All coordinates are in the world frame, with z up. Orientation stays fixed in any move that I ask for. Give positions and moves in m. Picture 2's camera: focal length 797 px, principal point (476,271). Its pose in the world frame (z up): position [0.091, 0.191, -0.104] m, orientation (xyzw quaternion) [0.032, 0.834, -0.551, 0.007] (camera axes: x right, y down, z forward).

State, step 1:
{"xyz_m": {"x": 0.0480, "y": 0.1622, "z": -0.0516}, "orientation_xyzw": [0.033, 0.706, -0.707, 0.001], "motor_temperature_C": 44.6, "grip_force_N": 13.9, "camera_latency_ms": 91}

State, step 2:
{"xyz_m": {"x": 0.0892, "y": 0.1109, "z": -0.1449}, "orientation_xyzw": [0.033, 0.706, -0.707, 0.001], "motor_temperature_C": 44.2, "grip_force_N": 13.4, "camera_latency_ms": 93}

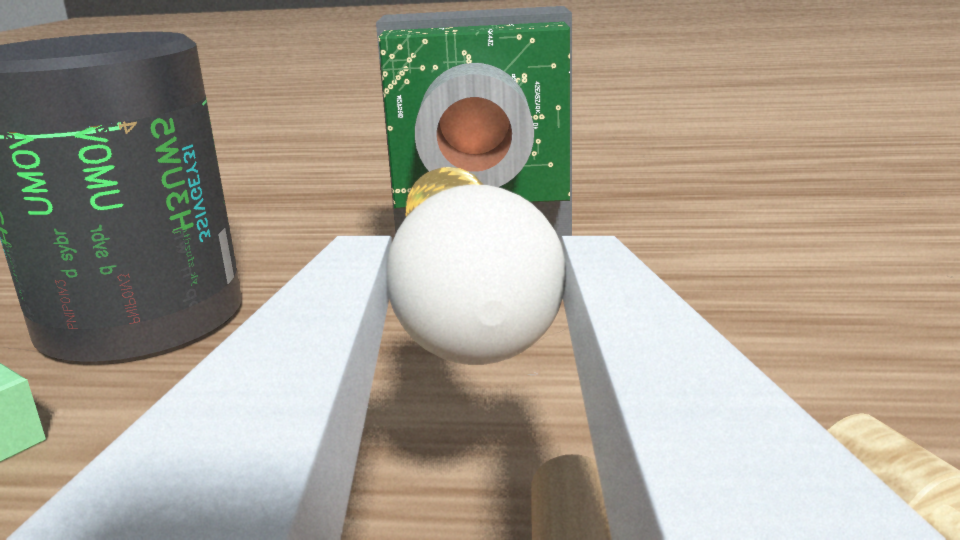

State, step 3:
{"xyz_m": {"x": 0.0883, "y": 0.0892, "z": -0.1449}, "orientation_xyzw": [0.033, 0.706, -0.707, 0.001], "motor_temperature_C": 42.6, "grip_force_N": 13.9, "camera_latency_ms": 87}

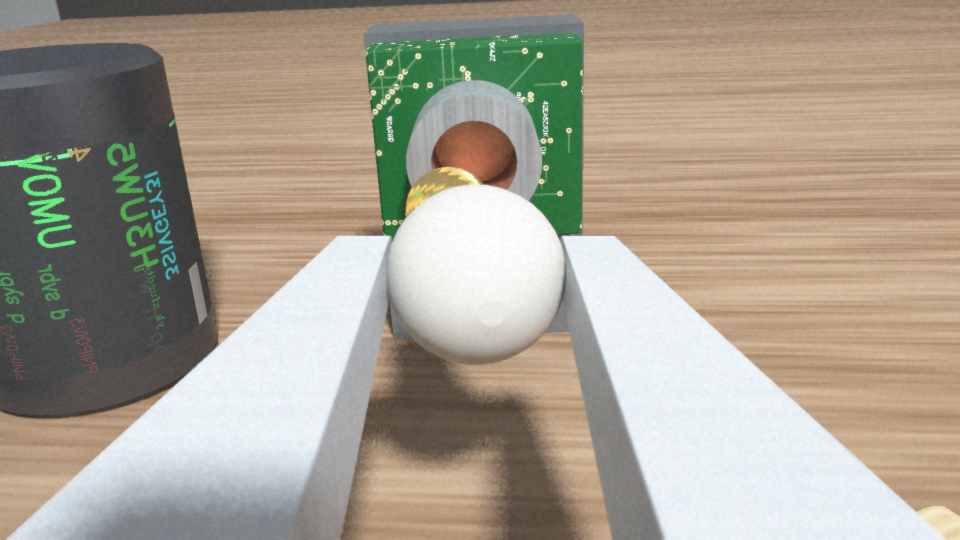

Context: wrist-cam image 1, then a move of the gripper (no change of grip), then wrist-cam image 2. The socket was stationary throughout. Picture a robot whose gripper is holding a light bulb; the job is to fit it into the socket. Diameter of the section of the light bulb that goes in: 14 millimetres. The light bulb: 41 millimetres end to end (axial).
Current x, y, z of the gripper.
{"x": 0.0883, "y": 0.0892, "z": -0.1449}
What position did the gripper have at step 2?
{"x": 0.0892, "y": 0.1109, "z": -0.1449}
